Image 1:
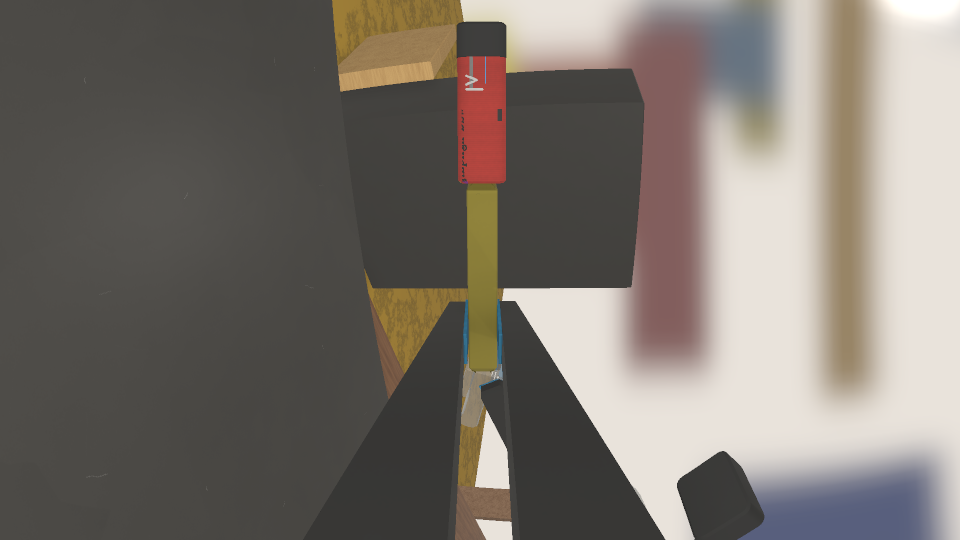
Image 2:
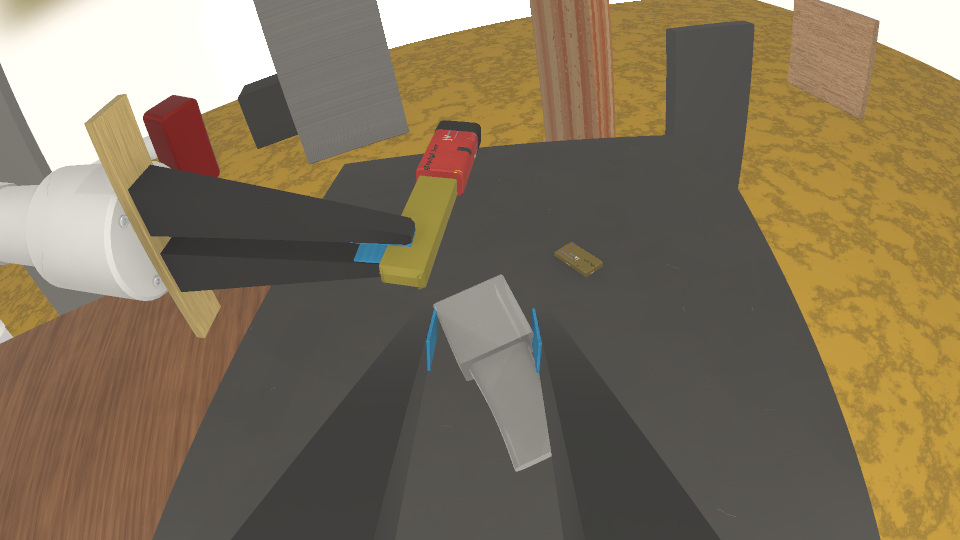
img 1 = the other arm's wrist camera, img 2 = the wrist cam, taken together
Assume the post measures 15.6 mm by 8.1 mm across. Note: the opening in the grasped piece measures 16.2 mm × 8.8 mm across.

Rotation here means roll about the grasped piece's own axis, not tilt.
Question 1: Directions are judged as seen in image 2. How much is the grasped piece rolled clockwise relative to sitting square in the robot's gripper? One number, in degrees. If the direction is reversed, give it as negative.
-9

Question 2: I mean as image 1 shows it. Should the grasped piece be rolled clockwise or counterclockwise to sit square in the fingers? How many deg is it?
counterclockwise, 9°

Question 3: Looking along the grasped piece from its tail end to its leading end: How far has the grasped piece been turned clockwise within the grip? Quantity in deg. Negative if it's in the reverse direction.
-9

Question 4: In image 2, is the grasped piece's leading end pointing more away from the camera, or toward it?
away
